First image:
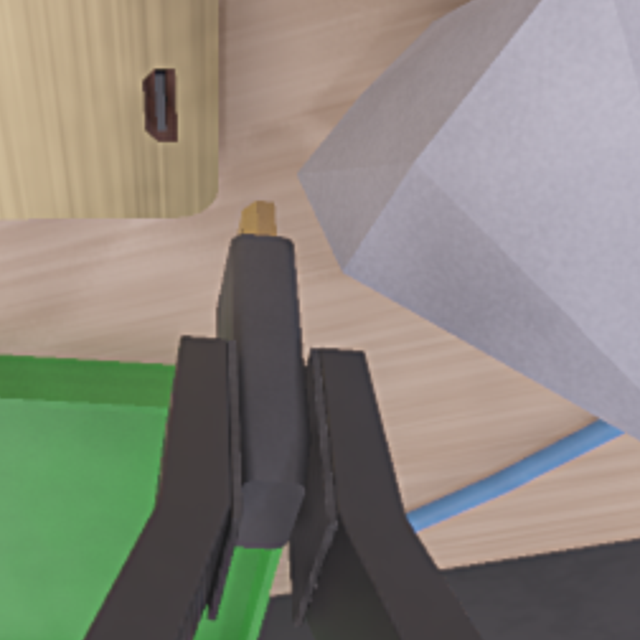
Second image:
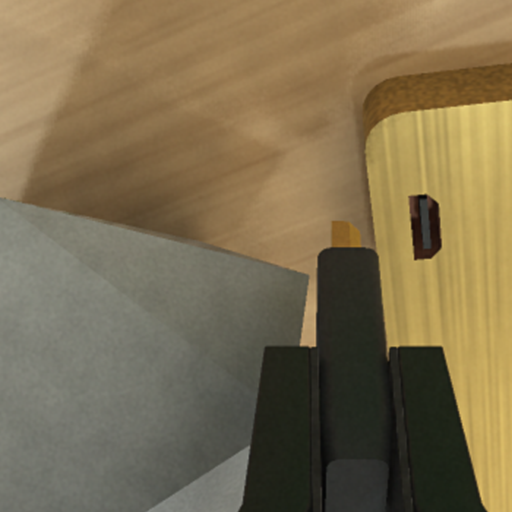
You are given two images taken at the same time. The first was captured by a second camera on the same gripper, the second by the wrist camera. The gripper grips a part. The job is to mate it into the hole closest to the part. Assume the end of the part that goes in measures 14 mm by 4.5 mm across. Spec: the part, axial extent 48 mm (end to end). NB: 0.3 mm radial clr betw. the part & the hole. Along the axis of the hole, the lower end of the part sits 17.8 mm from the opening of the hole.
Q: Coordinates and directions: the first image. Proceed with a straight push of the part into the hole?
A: No. Roll the part 8° anticlockwise, as seen from its back end. Shift the part 14.0 mm to the left and 10.1 mm nearer to the camera. Then push it straight in.

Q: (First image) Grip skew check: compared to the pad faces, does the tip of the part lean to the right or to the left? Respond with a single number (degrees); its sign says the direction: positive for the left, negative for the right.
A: 0
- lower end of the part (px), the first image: (251, 232)
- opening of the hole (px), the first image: (160, 106)
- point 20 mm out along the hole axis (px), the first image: (156, 194)
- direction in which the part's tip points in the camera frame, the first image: [0.00, -0.69, 0.72]
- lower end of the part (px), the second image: (344, 254)
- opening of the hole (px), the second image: (425, 227)
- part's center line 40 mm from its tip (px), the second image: (353, 451)
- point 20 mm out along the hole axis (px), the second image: (437, 303)
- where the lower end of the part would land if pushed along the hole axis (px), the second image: (341, 189)
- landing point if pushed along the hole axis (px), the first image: (248, 154)
